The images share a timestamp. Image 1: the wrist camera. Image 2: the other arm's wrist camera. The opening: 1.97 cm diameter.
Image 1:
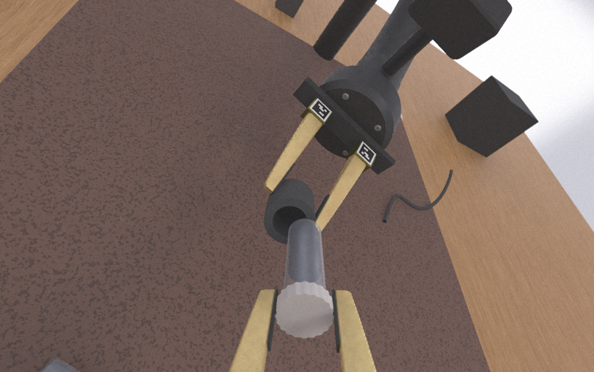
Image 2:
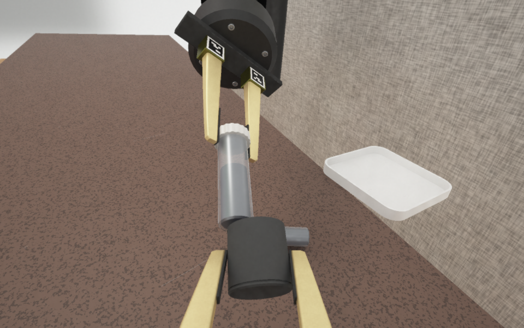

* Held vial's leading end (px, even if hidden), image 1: [304, 232]
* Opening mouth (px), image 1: [289, 221]
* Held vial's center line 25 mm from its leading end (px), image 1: [304, 258]
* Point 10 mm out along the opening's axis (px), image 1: [289, 230]
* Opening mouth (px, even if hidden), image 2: [256, 228]
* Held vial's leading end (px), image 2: [236, 225]
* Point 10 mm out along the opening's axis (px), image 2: [254, 211]
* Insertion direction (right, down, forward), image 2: [0.08, 0.82, -0.57]
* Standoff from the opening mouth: 1.9 mm
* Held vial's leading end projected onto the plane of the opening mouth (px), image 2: [236, 229]
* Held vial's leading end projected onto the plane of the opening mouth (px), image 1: [304, 230]
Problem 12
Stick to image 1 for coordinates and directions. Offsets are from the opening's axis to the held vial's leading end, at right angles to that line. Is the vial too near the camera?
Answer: No
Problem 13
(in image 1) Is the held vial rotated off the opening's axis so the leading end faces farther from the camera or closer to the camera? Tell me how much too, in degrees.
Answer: 2.0 degrees closer
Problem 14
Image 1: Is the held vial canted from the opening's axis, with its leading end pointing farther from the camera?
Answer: No
